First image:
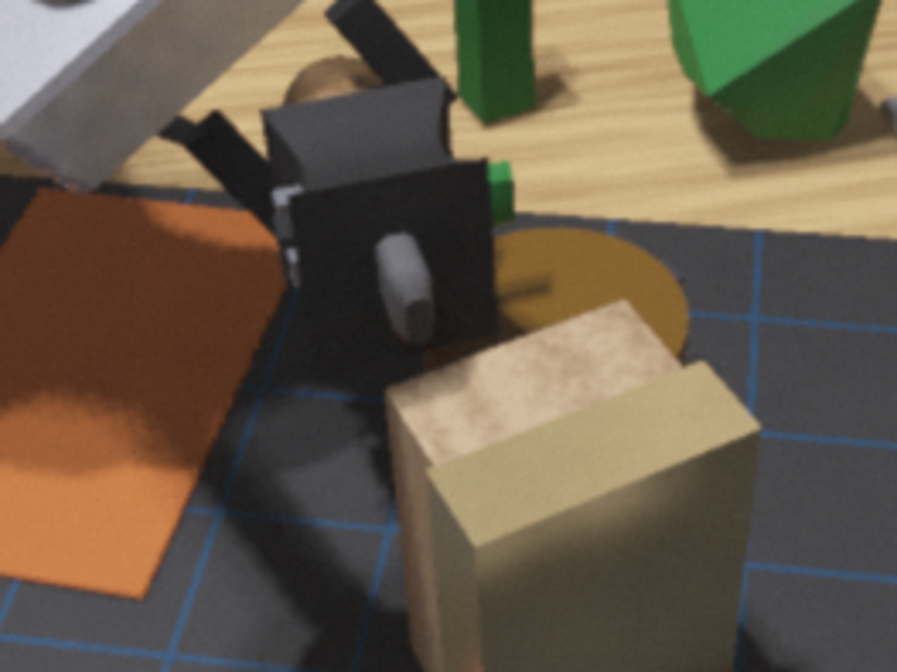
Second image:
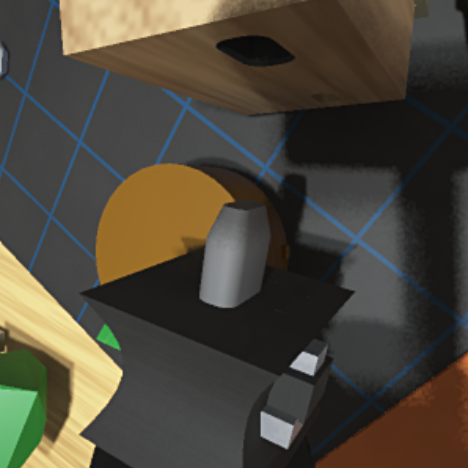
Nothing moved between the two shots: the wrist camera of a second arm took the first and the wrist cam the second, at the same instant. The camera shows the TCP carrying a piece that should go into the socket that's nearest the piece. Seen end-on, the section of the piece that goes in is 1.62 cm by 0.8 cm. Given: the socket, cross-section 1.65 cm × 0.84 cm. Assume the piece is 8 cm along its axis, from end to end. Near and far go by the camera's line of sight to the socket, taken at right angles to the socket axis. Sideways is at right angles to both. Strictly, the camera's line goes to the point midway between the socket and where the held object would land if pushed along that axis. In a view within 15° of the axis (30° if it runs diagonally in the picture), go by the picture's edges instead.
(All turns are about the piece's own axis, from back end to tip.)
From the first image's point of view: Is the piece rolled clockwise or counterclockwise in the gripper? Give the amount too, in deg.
clockwise, 31.6 degrees

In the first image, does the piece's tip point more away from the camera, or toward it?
toward

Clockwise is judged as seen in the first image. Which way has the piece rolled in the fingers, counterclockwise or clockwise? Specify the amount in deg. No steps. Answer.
clockwise, 31.6 degrees

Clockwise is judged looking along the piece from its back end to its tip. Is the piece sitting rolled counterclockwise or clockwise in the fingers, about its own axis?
counterclockwise
